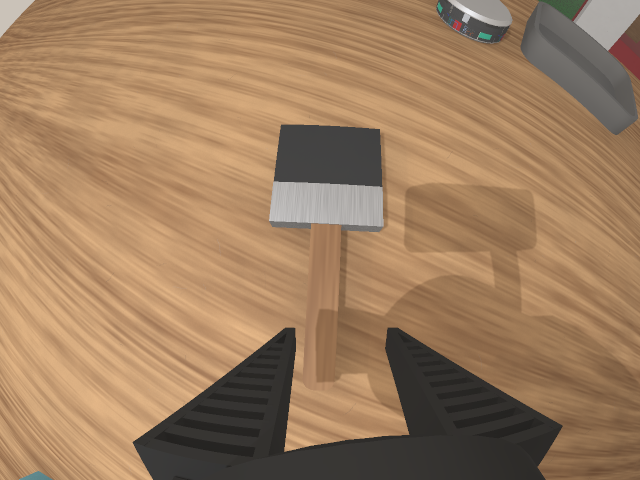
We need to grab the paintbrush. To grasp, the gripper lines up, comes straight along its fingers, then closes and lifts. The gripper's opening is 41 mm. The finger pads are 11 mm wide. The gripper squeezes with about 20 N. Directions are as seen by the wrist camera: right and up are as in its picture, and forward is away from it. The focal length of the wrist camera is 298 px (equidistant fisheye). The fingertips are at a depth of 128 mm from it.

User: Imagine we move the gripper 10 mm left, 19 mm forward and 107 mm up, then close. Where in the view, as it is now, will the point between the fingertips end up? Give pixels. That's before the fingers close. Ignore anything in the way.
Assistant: (319, 119)

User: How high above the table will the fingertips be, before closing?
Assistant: 54 mm

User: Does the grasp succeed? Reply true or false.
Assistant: false

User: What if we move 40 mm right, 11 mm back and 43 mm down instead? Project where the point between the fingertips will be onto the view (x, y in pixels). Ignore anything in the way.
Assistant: (424, 423)

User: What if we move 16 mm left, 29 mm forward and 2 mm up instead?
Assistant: (307, 318)

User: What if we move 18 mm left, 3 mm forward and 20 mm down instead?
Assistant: (301, 375)

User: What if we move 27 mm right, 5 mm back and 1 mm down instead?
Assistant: (402, 342)
